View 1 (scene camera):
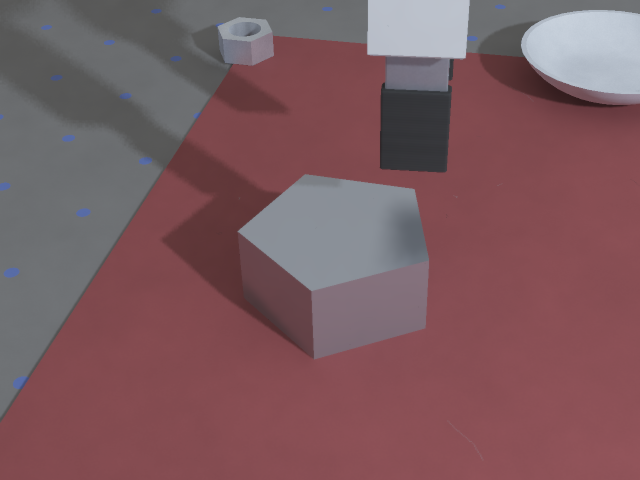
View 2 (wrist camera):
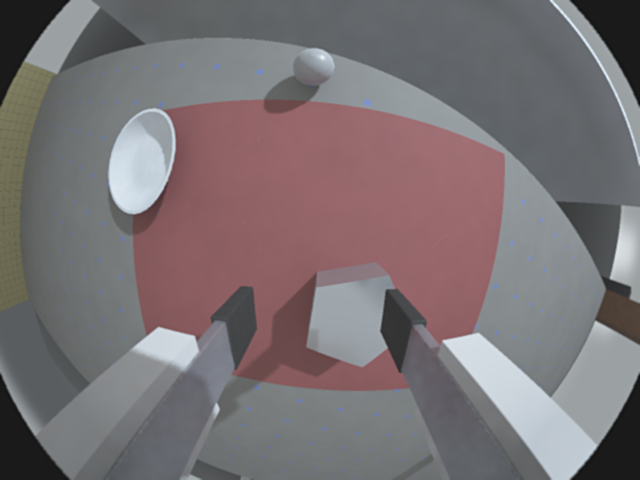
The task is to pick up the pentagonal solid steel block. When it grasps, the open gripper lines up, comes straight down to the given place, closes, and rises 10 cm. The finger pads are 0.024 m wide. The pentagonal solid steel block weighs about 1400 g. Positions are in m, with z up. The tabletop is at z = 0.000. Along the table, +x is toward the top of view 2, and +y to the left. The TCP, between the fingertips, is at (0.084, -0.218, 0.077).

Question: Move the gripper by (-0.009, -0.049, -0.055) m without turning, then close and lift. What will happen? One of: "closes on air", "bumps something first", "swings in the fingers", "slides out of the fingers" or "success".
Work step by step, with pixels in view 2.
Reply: Open fingertips: (338, 289) and (419, 287)
Their height above the table: 0.022 m
Way in: a finger hits the pentagonal solid steel block at (329, 312).
Answer: bumps something first

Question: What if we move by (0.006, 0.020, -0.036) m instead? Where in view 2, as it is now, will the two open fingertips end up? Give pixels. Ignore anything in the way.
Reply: (241, 276) and (339, 280)

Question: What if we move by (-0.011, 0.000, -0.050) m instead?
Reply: (275, 293) and (363, 295)
